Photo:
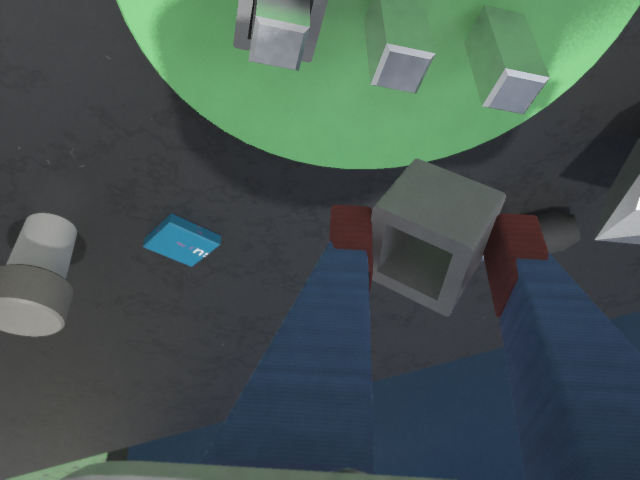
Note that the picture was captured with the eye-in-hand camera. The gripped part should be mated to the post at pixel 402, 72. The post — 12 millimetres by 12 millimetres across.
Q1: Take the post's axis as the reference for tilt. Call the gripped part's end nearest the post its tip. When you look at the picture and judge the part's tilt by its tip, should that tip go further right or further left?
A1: The tip should go further left.
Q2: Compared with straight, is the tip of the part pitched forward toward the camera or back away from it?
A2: The tip is pitched back away from the camera.
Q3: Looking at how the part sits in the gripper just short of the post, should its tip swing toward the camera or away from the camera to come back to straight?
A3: Its tip should swing 20° toward the camera.
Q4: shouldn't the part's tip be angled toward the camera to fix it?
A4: yes
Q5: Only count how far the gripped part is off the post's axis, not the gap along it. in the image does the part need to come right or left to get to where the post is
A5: left
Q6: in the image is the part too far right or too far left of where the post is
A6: too far right
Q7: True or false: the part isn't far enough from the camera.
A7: False
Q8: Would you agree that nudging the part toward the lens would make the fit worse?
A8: No
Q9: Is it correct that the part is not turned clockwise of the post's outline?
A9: Yes
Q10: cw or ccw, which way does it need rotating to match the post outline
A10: cw
